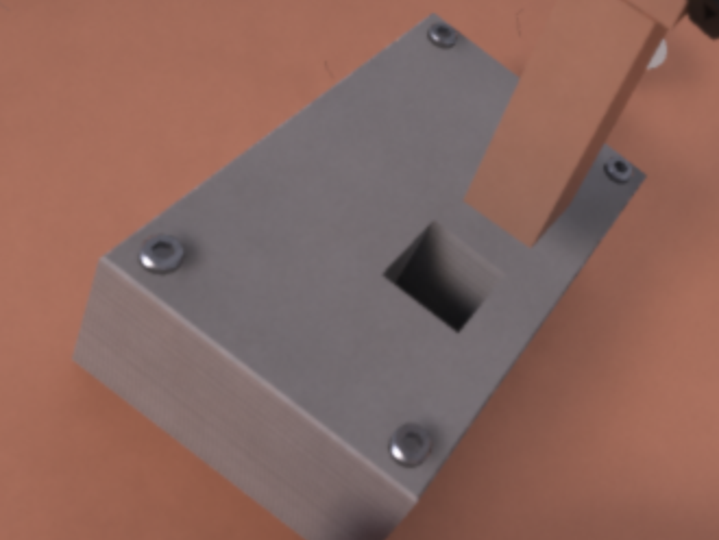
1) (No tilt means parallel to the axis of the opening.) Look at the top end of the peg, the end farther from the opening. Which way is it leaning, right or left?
Left
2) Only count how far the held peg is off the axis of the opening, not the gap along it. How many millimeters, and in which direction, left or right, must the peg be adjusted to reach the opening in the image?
3.3 mm, left
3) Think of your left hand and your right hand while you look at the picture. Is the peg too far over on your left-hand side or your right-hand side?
It's too far over on the right-hand side.
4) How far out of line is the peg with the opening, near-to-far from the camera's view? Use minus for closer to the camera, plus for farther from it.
+11.0 mm
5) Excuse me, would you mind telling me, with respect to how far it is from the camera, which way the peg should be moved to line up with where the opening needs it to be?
Nearer the camera
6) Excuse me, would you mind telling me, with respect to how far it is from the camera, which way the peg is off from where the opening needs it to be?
Too far from the camera
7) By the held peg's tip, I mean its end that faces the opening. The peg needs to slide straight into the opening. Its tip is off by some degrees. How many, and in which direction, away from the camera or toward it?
2.5 degrees, toward the camera.
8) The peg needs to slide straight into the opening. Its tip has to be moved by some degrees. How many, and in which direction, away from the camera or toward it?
2.5 degrees, away from the camera.
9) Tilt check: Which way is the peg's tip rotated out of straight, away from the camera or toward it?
The tip is rotated 2.5° toward the camera.
